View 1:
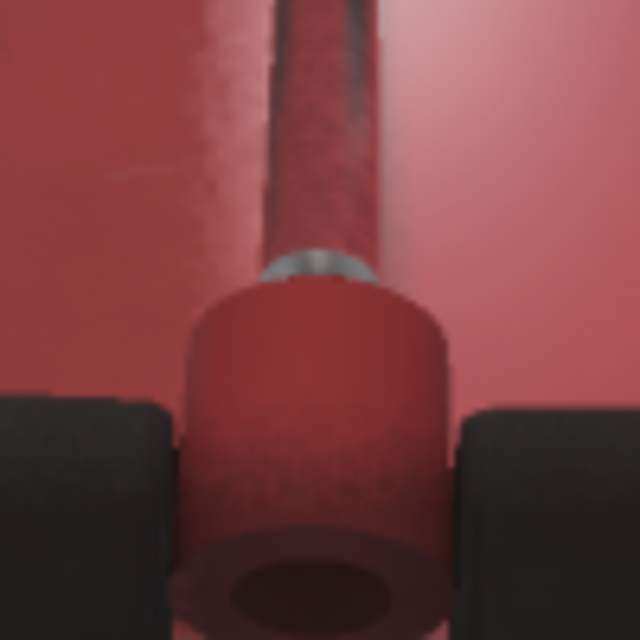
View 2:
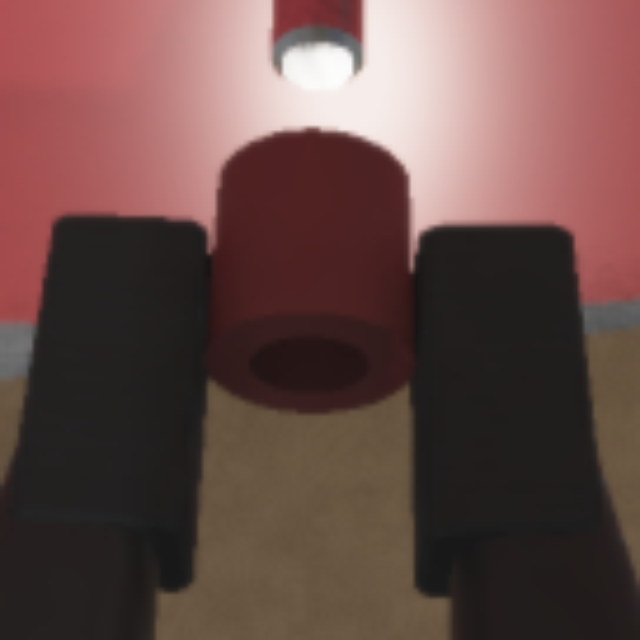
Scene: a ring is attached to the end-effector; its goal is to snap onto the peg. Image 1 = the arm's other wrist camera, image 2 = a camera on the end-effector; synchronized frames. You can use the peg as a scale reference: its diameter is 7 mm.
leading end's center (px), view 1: (318, 352)
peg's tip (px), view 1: (319, 299)
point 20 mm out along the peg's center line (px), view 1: (311, 601)
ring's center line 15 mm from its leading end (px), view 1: (312, 596)
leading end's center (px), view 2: (314, 185)
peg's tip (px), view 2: (317, 66)
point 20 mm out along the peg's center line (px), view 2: (312, 296)
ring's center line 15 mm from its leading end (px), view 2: (309, 363)
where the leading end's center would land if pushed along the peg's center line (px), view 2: (316, 107)
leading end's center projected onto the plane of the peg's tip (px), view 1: (321, 247)
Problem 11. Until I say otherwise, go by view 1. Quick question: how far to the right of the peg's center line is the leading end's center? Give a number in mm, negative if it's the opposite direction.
0
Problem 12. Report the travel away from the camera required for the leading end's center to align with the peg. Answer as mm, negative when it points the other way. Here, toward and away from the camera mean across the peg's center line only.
5
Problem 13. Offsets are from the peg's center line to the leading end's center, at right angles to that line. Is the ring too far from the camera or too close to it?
Too close to the camera, by 5 mm.
